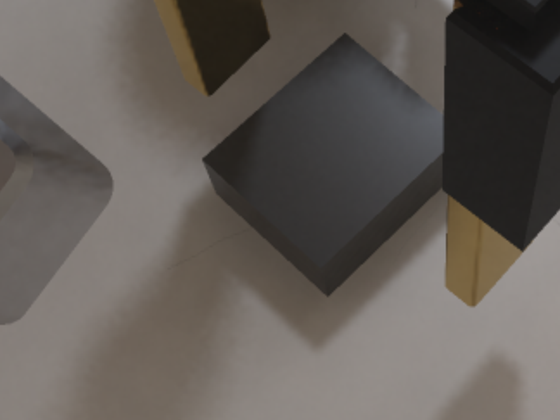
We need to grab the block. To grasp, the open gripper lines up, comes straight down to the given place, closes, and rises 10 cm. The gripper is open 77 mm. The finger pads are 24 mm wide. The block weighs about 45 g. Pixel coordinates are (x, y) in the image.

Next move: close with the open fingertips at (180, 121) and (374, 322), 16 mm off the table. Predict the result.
It's held firmly, and lifts cleanly.
